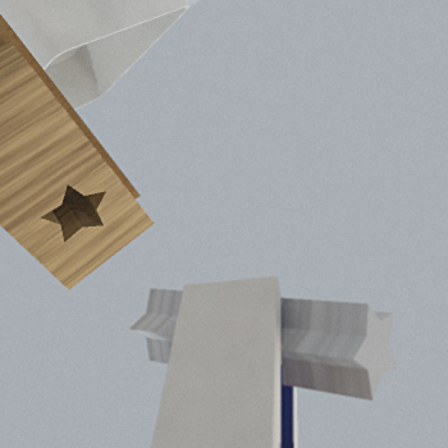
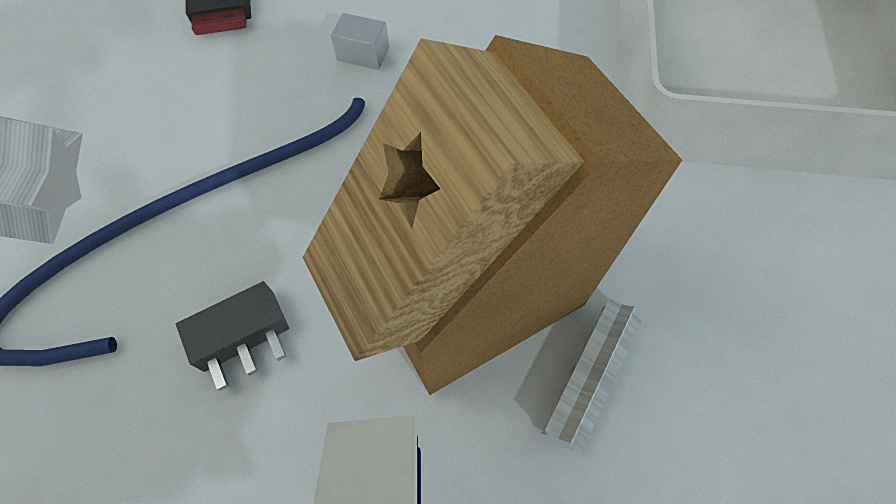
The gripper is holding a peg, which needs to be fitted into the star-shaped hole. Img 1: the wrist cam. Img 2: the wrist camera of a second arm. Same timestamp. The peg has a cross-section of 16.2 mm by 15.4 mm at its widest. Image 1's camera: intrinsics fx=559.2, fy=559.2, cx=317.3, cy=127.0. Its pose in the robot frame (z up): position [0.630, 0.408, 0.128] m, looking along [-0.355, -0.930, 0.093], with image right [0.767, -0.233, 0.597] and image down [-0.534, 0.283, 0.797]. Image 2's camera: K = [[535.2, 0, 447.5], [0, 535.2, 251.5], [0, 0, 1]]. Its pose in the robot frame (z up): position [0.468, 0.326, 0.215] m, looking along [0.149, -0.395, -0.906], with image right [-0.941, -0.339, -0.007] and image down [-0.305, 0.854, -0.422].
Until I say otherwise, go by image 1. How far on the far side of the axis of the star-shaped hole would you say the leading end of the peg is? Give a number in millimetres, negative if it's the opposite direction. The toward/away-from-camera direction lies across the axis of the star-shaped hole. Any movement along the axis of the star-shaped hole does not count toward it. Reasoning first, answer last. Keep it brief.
Image 1: leading end at (158, 322), star-shaped hole at (77, 212)
Image 2: leading end at (61, 182), star-shaped hole at (405, 178)
Let g be the gap along the axis, d the offset away from image 1's camera, and s the offset to the right in image 1
s ≈ 2.0 mm
In image 1 it looks 32.0 mm out along the axis: 0.55 g + 0.84 d - 0.01 s = 32.0
In image 2 it looks 45.8 mm out along the axis: 0.77 g - 0.53 d + 0.37 s = 45.8
Solving: g = 58.4 mm, d = -0.1 mm
So: -0.1
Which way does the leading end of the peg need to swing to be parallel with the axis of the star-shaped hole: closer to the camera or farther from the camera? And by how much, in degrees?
closer, 15°
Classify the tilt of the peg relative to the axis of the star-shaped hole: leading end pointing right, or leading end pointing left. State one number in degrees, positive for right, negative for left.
-28
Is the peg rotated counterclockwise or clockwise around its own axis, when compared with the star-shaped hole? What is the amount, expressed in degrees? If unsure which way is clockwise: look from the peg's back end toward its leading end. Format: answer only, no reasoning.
clockwise, 11°
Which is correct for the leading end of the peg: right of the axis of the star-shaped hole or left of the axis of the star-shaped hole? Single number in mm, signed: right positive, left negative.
2.0
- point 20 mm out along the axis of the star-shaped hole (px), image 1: (98, 244)
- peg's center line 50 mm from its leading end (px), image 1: (336, 343)
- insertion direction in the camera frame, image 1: [-0.60, -0.35, 0.71]
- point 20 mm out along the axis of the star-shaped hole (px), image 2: (321, 182)
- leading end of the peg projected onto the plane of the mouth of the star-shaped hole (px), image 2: (401, 171)
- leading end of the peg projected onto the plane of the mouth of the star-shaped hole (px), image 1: (82, 208)
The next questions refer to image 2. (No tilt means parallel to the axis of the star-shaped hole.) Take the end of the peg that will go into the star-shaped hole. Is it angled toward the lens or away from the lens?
Toward the lens
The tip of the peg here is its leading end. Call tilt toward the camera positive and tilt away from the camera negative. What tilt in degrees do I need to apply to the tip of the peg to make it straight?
-28°
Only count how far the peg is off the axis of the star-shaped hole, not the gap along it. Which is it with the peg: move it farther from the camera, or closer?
Move it closer to the camera, 1.3 mm.
